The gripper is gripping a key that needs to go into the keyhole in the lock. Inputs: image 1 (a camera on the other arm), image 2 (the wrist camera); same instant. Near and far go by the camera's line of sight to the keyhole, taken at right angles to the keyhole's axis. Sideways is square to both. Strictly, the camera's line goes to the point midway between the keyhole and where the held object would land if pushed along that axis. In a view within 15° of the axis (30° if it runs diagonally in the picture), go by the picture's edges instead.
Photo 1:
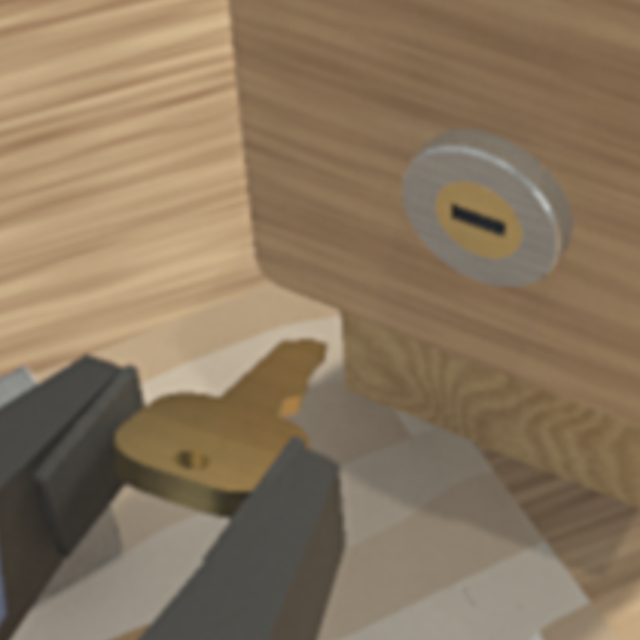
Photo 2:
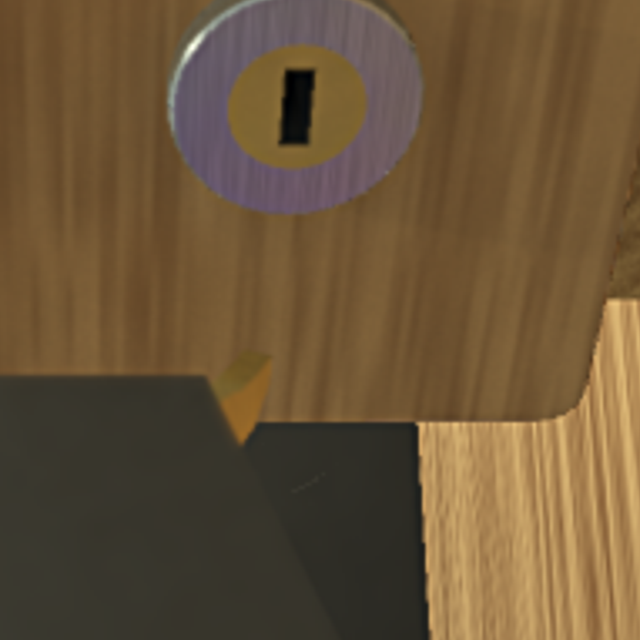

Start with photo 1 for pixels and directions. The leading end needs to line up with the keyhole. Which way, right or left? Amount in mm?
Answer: Right, 6.9 mm
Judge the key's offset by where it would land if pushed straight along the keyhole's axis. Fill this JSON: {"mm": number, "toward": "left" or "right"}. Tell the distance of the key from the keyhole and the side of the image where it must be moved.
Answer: {"mm": 6.9, "toward": "right"}
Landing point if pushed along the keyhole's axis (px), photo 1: (452, 175)
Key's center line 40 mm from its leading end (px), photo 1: (182, 481)
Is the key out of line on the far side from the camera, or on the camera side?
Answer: On the camera side, 4.4 mm.
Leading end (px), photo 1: (318, 349)
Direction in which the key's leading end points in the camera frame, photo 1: [0.23, -0.29, 0.93]
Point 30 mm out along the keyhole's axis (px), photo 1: (376, 359)
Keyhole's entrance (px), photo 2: (296, 108)
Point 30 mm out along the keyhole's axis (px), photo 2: (334, 273)
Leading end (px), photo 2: (257, 365)
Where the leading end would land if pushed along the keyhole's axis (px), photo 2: (225, 145)
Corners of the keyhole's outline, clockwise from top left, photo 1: (451, 202), (505, 222), (505, 237), (451, 218)
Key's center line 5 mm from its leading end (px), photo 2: (235, 391)
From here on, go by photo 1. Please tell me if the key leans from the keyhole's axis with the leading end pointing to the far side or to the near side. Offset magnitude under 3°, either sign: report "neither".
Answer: Far side
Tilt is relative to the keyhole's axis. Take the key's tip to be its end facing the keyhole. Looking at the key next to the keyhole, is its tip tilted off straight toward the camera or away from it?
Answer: Its tip is tilted off away from the camera.
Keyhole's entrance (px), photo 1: (478, 220)
